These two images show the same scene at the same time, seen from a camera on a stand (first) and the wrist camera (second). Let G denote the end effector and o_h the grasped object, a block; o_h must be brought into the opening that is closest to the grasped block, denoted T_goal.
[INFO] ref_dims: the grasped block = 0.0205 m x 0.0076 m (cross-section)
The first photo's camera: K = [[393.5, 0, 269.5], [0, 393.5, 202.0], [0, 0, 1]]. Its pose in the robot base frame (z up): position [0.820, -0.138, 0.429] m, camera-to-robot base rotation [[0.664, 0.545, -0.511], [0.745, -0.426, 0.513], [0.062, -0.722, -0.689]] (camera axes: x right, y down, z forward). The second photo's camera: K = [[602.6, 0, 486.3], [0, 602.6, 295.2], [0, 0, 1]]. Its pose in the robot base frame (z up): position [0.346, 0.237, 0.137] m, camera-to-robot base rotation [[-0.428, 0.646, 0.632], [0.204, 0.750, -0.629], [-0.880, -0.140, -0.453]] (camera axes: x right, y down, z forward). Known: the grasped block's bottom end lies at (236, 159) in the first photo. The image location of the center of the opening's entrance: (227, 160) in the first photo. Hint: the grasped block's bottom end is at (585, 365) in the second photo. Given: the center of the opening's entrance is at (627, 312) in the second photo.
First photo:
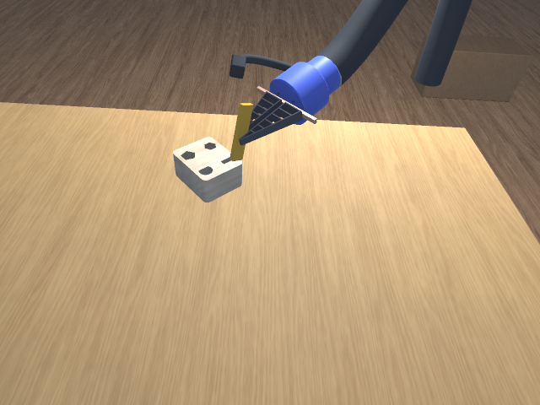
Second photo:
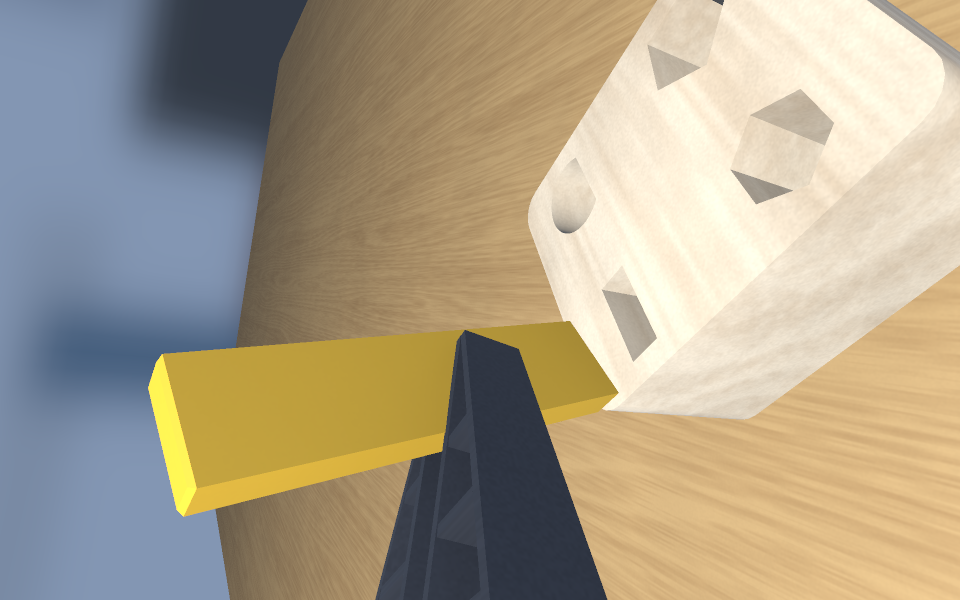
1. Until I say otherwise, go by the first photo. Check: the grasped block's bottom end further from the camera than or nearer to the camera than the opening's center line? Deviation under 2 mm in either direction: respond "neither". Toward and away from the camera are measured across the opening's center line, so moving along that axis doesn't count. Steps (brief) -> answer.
The first photo: tip at (236, 159), opening at (227, 160)
The second photo: tip at (585, 365), opening at (627, 312)
Let g be the gap along the axis, d the offset away from the first photo's camera, and s the offset to the right in the first photo
s ≈ 13.0 mm
In the first photo it looks 0.5 mm out along the axis: 0.79 g + 0.61 d - 0.01 s = 0.5
In the second photo it looks 7.3 mm out along the axis: 0.76 g - 0.64 d - 0.09 s = 7.3
Solving: g = 5.7 mm, d = -6.4 mm
Answer: Nearer

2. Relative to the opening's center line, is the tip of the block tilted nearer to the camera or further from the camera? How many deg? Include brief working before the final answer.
If it were straight, the block would be seen about 52° from end-on
It's seen about 68° from end-on
Its rear end leans 68 - 52 = 16° further from the camera, so its tip points nearer to the camera
Answer: Nearer, 16°

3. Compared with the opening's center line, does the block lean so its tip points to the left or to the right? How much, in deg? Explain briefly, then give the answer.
Tip at (236, 159)
50 mm back along its center line: (241, 129)
If it were straight, that would be at (236, 132)
The difference has a component of 5.8 px to the right
At about 0.68 px/mm, that's 5.8 / 0.68 = 8.5 mm
Its rear end leans asin(8.5 / 50) = 10° that way, so its tip points to the left
Answer: Left, 10°

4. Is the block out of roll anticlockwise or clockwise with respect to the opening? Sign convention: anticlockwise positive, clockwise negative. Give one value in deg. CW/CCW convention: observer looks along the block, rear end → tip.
1
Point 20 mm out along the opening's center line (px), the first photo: (227, 149)
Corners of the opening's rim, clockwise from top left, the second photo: (622, 265), (657, 338), (633, 361), (601, 289)
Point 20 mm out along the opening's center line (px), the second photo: (555, 300)
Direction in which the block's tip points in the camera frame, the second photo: [0.74, -0.02, 0.68]
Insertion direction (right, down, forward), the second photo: [0.88, 0.14, 0.45]
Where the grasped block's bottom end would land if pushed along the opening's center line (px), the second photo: (605, 367)
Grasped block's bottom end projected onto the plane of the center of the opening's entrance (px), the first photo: (236, 162)
